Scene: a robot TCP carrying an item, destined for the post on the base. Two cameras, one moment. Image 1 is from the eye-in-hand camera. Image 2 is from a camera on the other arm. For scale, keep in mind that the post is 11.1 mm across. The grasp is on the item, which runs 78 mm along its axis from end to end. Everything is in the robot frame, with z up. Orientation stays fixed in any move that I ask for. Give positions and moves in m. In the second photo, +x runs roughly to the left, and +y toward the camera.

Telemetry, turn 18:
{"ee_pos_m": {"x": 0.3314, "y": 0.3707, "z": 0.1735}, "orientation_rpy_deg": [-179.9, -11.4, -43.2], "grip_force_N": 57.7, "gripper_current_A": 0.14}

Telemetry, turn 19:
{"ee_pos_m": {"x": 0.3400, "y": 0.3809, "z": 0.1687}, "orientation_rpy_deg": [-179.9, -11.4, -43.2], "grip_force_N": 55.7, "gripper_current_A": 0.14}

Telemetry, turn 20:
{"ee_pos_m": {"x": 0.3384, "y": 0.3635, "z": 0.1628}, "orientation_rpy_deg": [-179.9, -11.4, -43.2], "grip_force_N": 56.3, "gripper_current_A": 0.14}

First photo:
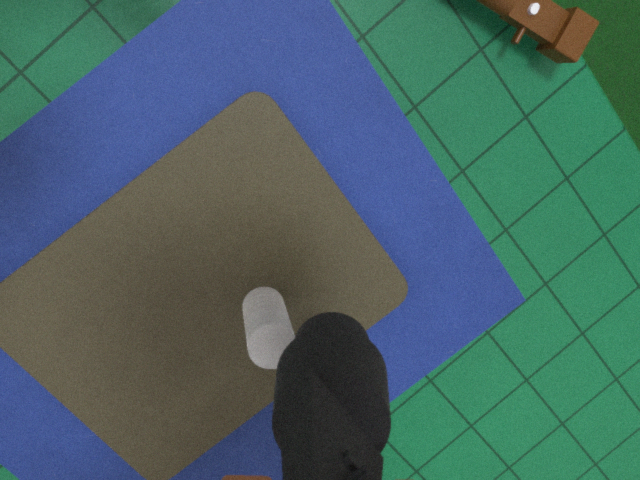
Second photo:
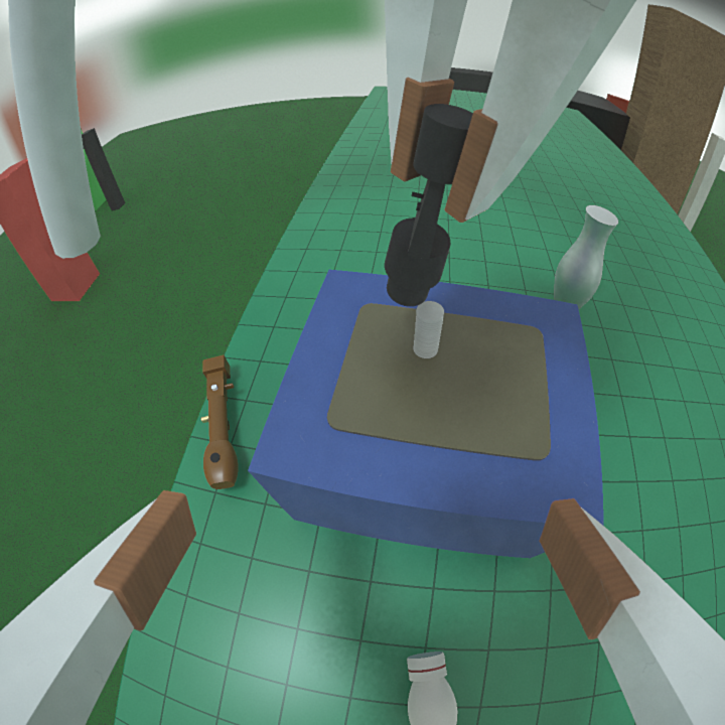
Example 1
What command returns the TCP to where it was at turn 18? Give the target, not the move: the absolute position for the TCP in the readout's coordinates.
{"x": 0.3314, "y": 0.3707, "z": 0.1735}
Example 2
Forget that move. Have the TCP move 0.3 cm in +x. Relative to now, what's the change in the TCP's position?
{"x": 0.0030, "y": 0.0000, "z": 0.0000}
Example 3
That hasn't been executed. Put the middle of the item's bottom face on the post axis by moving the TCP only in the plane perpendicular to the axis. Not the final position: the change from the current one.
{"x": -0.0097, "y": 0.0090, "z": 0.0000}
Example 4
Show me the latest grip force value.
56.3 N
